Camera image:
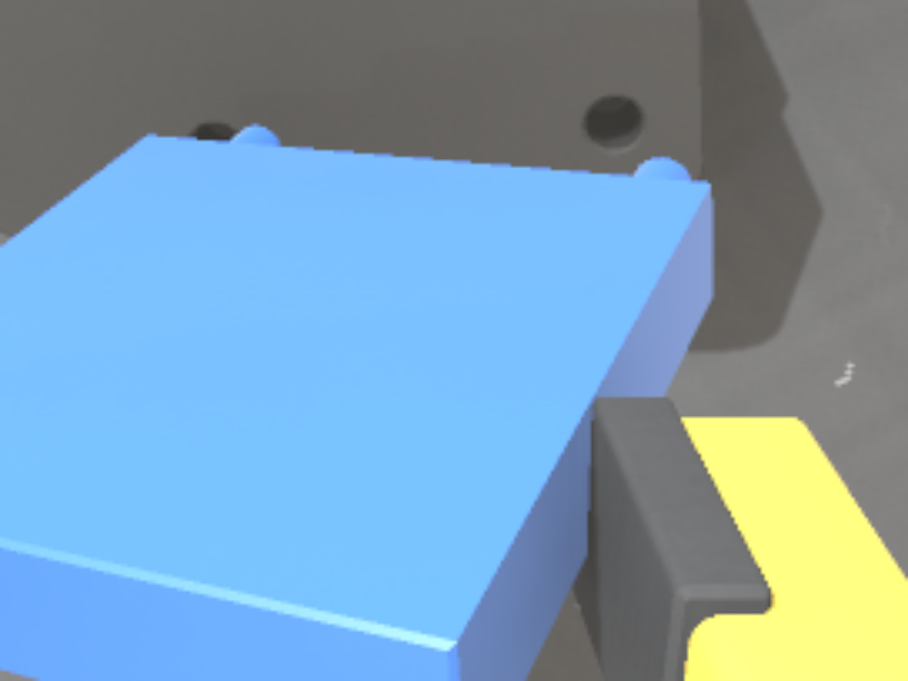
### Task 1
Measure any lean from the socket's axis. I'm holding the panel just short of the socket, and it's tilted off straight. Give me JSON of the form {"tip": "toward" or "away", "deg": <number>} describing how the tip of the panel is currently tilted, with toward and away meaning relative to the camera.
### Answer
{"tip": "toward", "deg": 3}

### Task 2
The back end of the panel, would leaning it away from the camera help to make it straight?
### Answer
No

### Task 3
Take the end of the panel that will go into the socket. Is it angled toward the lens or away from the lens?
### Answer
Toward the lens

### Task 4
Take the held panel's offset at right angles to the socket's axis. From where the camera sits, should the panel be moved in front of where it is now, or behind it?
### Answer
behind

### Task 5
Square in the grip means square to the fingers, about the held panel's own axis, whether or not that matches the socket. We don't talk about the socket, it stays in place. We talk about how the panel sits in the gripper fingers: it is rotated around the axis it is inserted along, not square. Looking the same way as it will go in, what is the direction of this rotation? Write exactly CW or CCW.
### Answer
CCW

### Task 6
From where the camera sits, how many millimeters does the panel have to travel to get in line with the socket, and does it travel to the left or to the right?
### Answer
4 mm, to the left

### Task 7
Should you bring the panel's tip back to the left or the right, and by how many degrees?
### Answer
The left, 19°

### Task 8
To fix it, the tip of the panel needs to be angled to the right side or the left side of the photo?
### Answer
It needs to be angled to the left side.

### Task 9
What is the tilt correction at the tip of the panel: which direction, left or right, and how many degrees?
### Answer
Left, 19°
